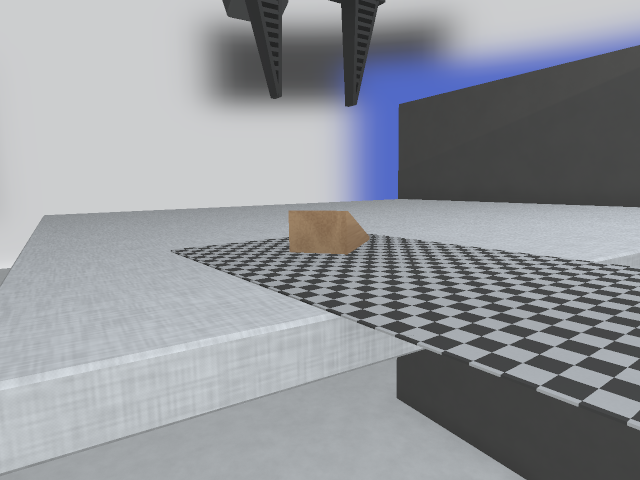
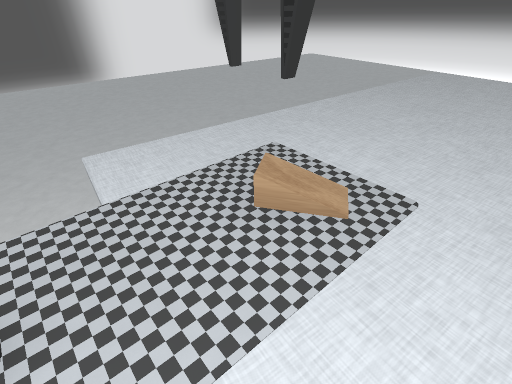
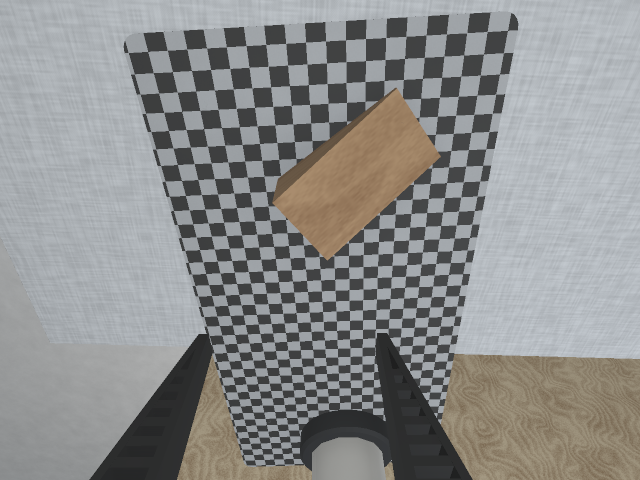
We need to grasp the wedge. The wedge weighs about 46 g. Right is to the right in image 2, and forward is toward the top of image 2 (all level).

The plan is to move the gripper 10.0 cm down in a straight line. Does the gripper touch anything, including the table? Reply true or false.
true
